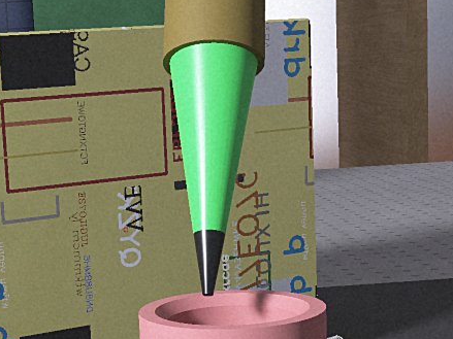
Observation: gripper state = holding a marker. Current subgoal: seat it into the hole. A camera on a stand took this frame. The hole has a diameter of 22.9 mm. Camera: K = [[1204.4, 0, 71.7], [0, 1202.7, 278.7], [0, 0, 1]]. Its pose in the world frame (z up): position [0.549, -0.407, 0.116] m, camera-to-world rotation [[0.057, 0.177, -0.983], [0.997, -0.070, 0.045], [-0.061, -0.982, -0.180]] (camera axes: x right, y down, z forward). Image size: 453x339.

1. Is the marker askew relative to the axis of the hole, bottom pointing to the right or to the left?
Left
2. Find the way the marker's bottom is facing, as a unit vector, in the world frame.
[0.45, -0.14, -0.88]
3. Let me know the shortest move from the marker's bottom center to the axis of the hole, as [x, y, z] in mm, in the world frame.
[1.0, 3.9, 0.0]
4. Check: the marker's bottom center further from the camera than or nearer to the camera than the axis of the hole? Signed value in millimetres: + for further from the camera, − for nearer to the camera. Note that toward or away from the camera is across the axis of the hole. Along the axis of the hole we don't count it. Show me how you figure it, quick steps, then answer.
Bottom at (207,294), hole at (231,308)
Gap along the axis ≈ 2.4 mm
Pushed straight in, it lands at (208,308)
Its miss has a component of 0.5 px further from the camera
Scale that way ≈ 1.2 px/mm
Offset = 0.5 / 1.2 = 0.4 mm
Answer: 0.4
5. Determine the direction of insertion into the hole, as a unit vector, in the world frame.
[0.00, 0.00, -1.00]
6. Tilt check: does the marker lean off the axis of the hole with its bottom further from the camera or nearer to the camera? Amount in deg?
28° nearer
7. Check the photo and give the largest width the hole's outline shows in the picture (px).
132
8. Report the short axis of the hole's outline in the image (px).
27
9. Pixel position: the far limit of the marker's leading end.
(207,296)
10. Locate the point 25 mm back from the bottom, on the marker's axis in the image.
(211,161)
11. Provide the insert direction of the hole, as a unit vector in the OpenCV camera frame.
[0.06, 0.98, 0.18]
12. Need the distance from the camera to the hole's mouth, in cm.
21.1 cm
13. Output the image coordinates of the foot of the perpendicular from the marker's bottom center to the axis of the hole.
(230,294)
